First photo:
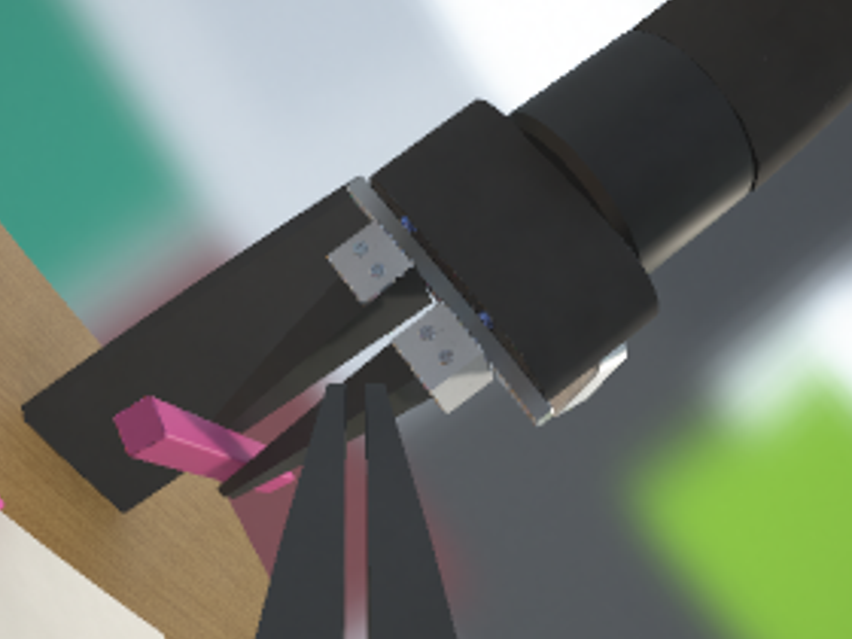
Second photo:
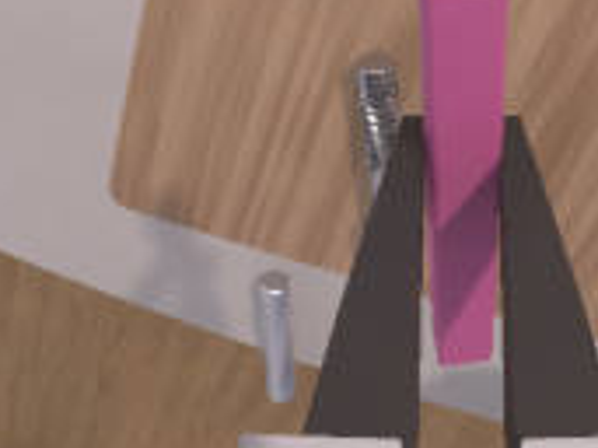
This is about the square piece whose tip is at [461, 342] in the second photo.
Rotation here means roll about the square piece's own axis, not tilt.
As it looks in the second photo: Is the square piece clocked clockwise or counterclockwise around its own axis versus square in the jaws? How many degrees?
9° counterclockwise
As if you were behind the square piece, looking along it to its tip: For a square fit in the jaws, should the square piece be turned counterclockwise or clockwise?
clockwise
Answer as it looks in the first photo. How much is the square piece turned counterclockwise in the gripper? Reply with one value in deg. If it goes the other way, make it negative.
-9
